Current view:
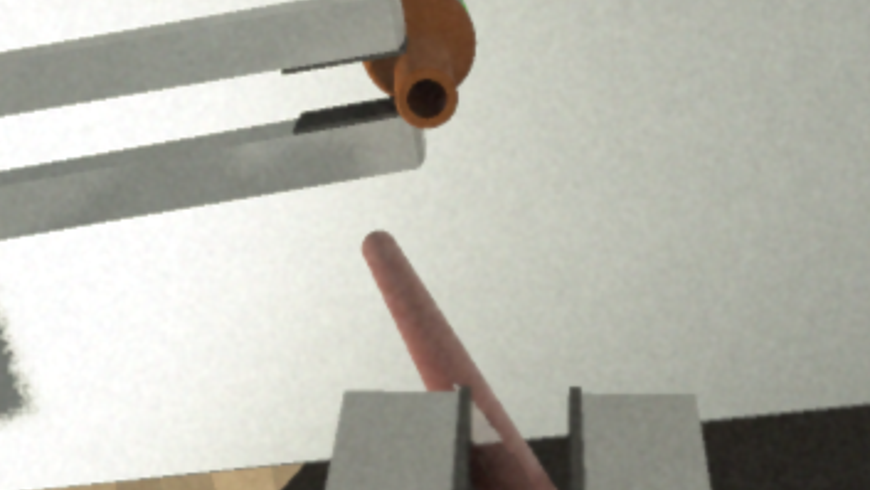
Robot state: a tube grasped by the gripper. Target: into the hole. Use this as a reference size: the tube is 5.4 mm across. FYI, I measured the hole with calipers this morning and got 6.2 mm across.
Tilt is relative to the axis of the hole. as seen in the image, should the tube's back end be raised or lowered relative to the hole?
it should be lowered.
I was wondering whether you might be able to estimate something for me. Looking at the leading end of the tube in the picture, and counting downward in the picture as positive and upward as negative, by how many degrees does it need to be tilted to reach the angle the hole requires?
-7°
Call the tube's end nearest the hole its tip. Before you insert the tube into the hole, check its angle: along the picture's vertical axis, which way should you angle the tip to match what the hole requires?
Up
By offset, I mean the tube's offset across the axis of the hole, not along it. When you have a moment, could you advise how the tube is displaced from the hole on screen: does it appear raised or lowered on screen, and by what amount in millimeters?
Lowered, 22 mm
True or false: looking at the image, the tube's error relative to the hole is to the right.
False
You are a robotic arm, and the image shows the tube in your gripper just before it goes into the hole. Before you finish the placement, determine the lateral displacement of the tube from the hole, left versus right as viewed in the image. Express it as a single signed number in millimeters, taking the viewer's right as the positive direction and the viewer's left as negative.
-8 mm
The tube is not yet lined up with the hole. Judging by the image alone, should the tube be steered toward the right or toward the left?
Toward the right
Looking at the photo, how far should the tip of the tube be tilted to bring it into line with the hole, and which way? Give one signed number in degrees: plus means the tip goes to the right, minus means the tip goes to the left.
4°
